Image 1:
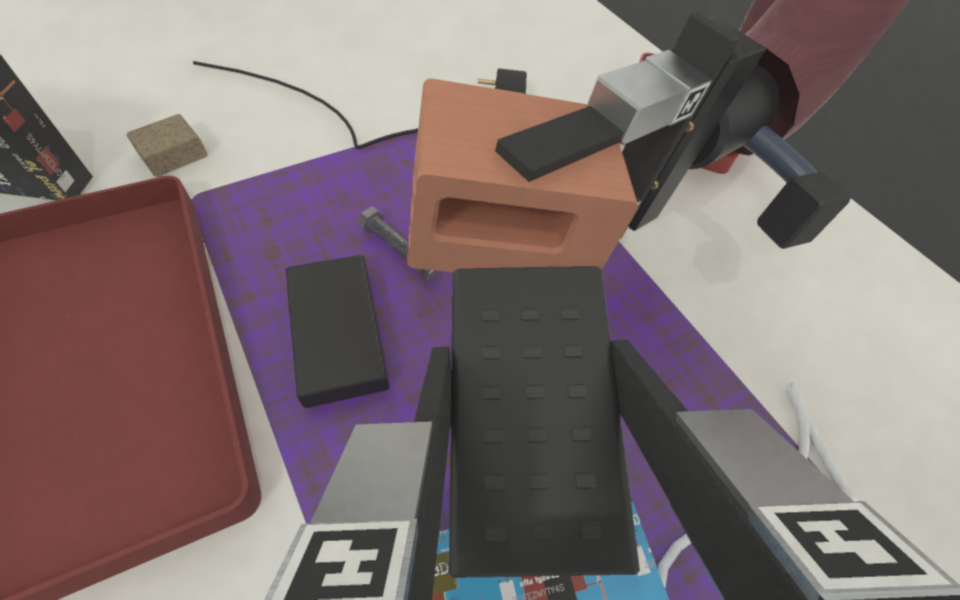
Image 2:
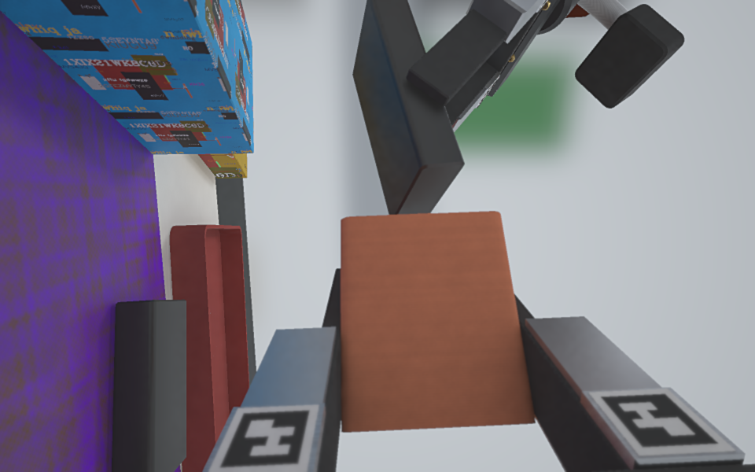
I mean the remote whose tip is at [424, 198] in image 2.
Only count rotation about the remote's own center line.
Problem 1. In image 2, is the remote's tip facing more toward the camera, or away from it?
toward
